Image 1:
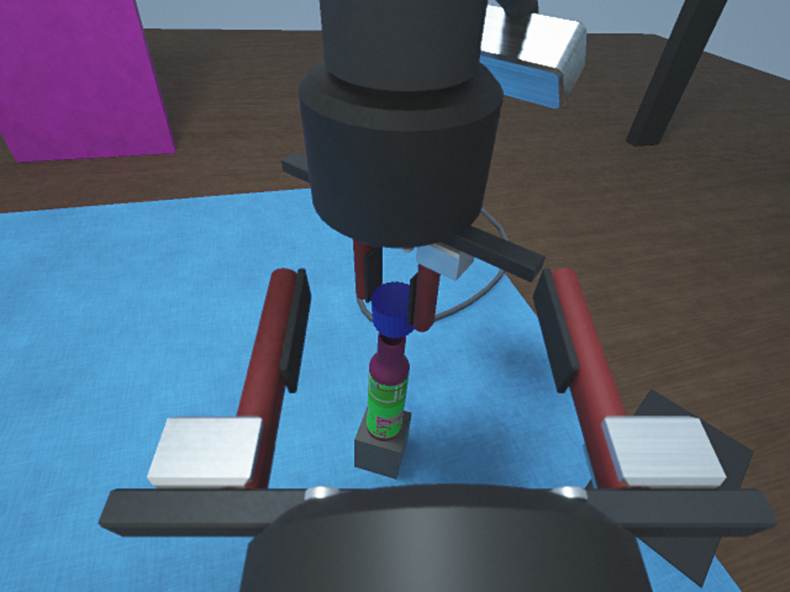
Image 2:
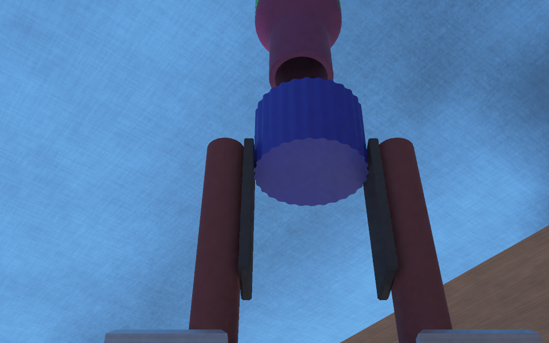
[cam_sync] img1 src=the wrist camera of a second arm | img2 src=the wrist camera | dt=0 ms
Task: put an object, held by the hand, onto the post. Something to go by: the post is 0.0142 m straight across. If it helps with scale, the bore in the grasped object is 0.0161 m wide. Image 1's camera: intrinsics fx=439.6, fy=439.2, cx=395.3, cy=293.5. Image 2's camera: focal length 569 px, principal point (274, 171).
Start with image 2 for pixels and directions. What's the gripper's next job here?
Swing the object's tail end 8 deg nearer to the camera, pivoting on its leading end. Move the object 1 mm to the left. Then push it straight on.
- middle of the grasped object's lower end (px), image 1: (395, 319)
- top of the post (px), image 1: (392, 336)
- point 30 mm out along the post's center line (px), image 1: (396, 291)
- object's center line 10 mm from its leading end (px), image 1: (395, 305)
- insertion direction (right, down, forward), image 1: [-0.07, 0.74, 0.67]
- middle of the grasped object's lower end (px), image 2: (308, 115)
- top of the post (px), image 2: (301, 78)
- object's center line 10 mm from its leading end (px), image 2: (310, 154)
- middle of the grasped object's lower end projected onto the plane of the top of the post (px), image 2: (306, 78)
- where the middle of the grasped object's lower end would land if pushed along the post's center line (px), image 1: (393, 337)
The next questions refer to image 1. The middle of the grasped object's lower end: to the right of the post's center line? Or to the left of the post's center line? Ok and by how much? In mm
1 mm right
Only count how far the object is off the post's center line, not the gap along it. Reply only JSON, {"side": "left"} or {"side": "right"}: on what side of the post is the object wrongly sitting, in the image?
{"side": "right"}
